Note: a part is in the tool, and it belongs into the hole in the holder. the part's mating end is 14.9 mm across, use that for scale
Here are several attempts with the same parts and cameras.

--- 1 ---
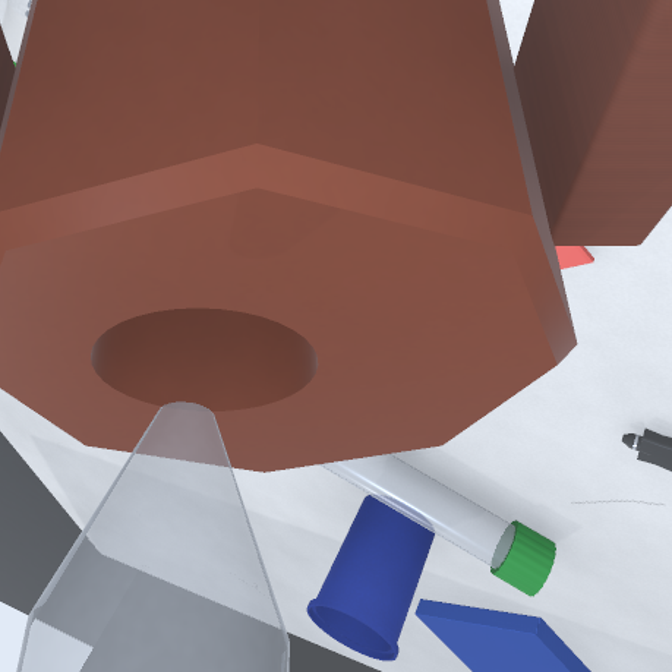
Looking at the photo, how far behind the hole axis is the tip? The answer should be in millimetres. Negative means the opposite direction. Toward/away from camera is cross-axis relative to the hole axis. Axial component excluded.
-5.9

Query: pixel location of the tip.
(186, 415)

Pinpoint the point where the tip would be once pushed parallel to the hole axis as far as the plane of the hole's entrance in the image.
(192, 326)

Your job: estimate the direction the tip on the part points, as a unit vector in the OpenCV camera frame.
[0.05, -0.74, 0.67]

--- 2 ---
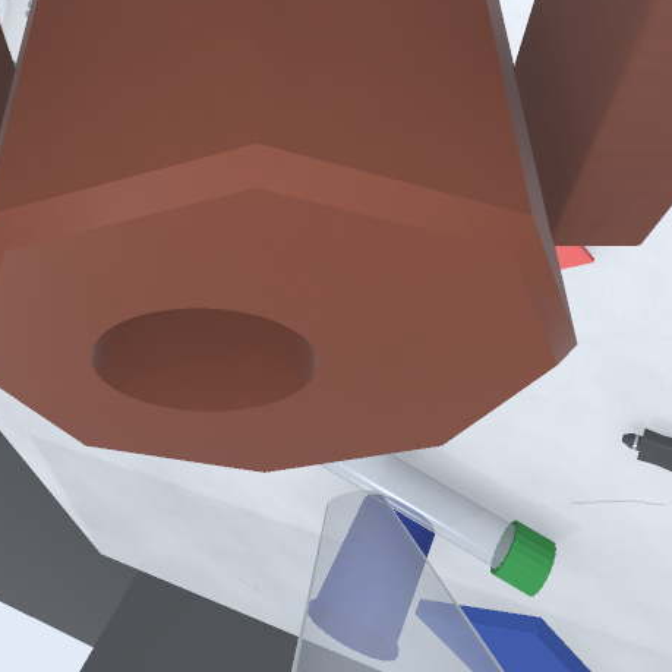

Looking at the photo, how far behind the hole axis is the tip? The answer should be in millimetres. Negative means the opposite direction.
-3.6

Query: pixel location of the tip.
(354, 500)

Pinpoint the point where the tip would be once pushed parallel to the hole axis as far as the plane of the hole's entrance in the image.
(346, 342)

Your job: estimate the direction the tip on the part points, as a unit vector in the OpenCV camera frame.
[-0.15, -0.77, 0.62]

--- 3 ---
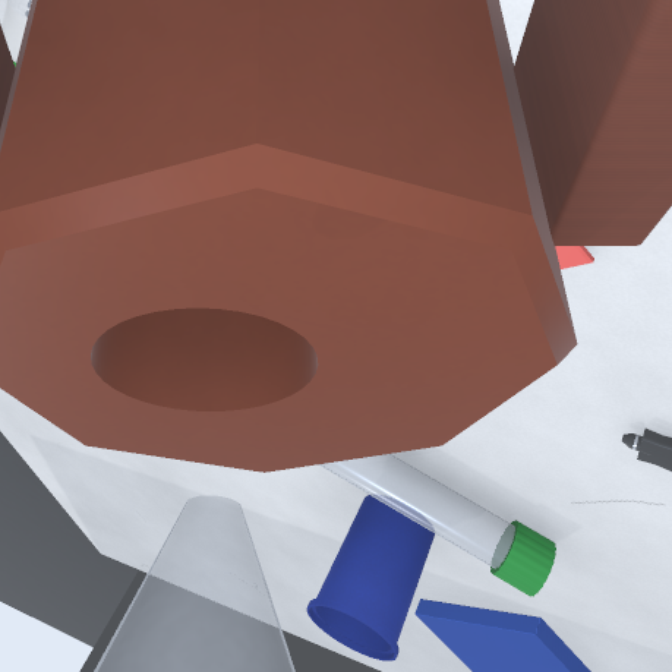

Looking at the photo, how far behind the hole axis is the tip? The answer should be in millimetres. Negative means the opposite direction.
-1.3

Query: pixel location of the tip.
(213, 505)

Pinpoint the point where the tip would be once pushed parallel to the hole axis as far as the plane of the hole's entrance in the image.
(219, 357)

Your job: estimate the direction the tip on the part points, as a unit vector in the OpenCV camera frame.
[0.05, -0.76, 0.65]

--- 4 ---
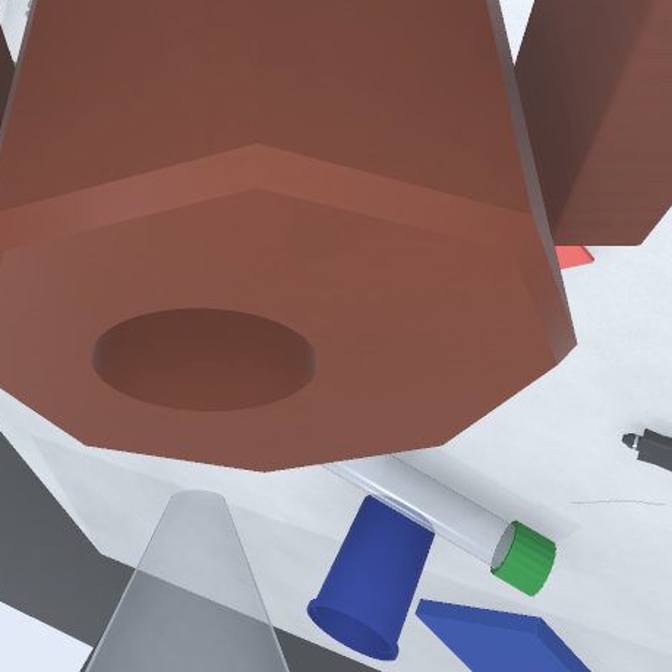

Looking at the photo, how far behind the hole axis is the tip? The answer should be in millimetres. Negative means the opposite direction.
0.0

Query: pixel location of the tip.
(197, 499)

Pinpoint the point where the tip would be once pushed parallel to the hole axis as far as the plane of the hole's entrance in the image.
(204, 364)

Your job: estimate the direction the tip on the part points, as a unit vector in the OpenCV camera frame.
[0.00, -0.77, 0.64]
